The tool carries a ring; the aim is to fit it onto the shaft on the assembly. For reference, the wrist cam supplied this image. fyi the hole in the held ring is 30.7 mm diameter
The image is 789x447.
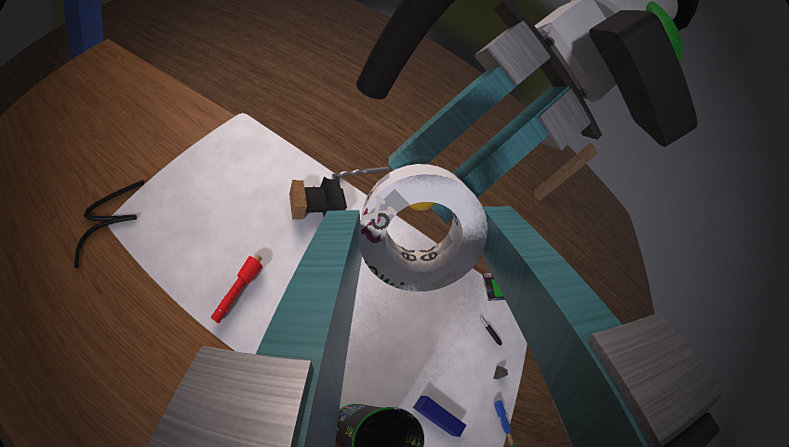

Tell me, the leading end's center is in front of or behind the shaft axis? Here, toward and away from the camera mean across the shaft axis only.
Behind
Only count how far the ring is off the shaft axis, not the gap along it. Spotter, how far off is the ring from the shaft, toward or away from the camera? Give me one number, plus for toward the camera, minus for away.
-3.7 mm
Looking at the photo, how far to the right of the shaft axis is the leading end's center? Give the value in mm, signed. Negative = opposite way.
-4.6
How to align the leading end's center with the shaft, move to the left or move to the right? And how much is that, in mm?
4.6 mm right
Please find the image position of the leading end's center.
(419, 220)
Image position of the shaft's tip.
(421, 194)
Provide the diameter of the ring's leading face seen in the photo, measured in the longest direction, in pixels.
113
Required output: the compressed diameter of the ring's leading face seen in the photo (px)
103
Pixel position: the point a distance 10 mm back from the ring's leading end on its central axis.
(422, 230)
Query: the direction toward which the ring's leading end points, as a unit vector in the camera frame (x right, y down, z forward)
[-0.04, -0.41, 0.91]
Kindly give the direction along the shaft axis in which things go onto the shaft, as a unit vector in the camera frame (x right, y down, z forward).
[-0.02, -0.41, 0.91]
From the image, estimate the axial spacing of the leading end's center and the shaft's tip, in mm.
22.2
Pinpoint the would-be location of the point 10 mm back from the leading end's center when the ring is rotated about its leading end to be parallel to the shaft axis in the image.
(421, 229)
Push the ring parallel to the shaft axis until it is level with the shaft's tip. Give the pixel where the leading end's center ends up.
(415, 203)
